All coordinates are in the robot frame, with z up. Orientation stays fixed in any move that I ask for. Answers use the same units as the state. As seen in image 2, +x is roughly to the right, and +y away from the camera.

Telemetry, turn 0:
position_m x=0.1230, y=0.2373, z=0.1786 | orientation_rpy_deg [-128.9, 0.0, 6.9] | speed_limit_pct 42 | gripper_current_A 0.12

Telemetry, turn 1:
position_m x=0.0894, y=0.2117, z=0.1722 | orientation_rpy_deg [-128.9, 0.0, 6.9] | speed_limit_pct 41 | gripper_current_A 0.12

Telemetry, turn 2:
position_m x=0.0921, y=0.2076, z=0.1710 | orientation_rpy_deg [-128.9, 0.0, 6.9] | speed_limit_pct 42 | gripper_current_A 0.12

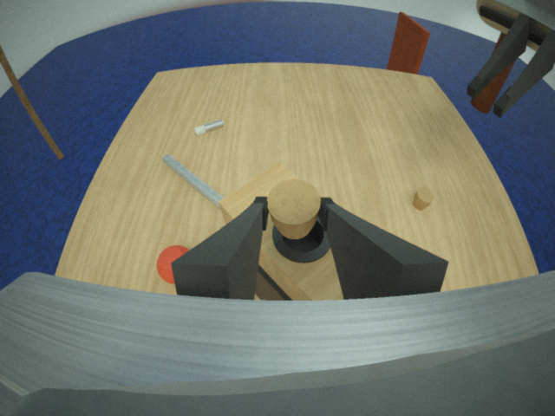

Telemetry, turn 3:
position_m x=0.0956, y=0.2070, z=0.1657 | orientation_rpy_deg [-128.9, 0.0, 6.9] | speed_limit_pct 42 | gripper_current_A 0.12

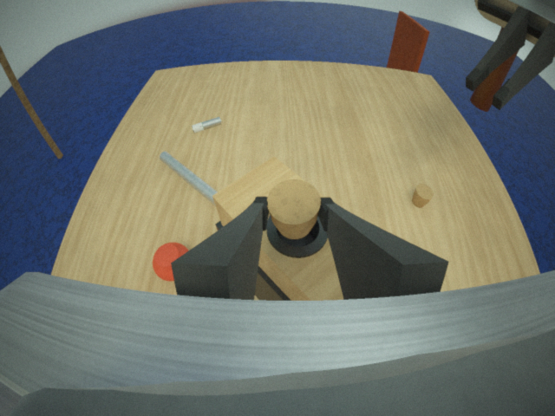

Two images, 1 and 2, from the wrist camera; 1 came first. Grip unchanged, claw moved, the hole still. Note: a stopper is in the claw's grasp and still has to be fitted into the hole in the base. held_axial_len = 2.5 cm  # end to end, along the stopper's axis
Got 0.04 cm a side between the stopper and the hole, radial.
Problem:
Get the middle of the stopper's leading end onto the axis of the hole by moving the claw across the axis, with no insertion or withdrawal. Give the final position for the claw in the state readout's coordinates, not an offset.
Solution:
x=0.0977, y=0.2085, z=0.1657
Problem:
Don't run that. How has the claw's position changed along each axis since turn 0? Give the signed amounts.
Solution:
x=-0.0274, y=-0.0303, z=-0.0129
